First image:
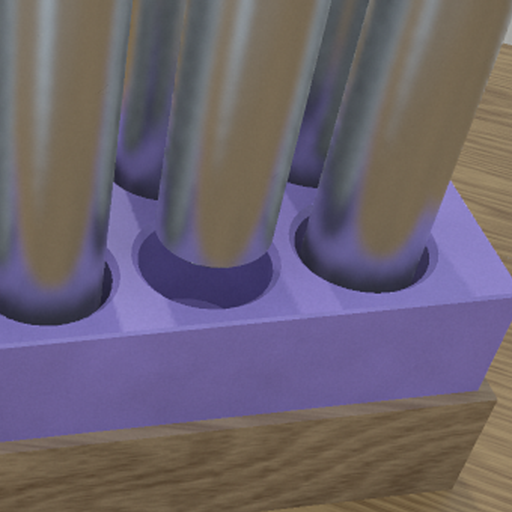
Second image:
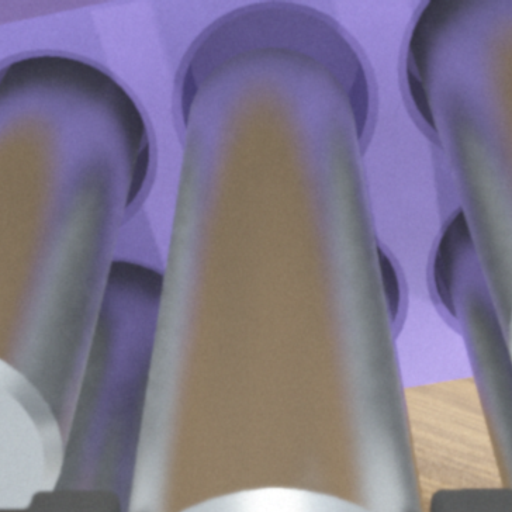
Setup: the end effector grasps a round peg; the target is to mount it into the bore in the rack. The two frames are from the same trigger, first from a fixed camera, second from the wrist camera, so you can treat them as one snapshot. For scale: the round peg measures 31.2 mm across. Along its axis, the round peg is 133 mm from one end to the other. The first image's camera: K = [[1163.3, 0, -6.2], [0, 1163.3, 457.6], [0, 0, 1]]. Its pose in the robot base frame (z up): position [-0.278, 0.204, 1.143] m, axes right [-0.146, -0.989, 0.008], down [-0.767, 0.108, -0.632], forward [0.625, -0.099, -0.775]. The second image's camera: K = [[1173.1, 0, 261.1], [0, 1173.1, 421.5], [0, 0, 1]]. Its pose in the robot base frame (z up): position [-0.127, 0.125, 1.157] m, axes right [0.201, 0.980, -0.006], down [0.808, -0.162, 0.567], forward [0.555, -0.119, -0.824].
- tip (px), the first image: (212, 233)
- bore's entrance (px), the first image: (206, 257)
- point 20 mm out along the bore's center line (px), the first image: (217, 197)
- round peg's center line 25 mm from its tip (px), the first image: (227, 155)
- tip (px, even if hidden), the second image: (271, 126)
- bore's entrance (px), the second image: (275, 107)
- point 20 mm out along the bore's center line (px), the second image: (275, 146)
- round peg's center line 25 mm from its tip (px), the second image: (271, 179)
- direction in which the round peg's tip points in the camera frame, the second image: [0.00, -0.57, 0.82]
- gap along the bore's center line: 7.3 mm
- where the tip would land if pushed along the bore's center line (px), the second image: (271, 113)
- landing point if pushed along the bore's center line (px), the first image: (208, 255)
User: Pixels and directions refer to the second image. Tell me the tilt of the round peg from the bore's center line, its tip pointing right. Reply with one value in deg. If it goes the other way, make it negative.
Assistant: 0
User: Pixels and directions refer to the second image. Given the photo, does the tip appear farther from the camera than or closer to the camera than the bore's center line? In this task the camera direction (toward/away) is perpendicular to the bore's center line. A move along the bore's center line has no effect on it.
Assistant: farther
